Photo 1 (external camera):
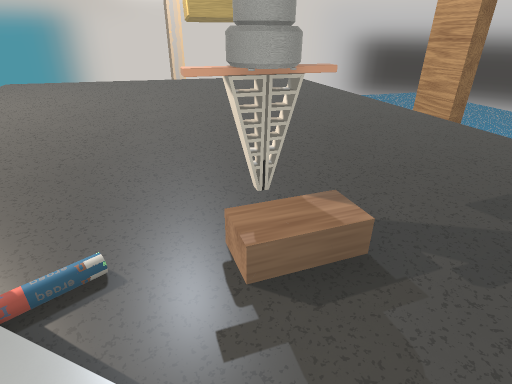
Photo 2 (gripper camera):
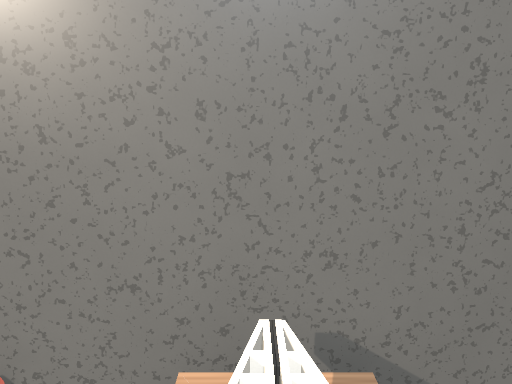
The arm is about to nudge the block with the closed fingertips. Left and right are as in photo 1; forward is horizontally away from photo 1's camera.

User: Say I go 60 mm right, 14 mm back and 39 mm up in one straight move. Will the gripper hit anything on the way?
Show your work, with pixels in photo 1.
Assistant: Path of the gripper's tip: (261, 187) to (331, 155)
Height above the table: 25 mm to 64 mm
Nothing is in the way.
Answer: No.
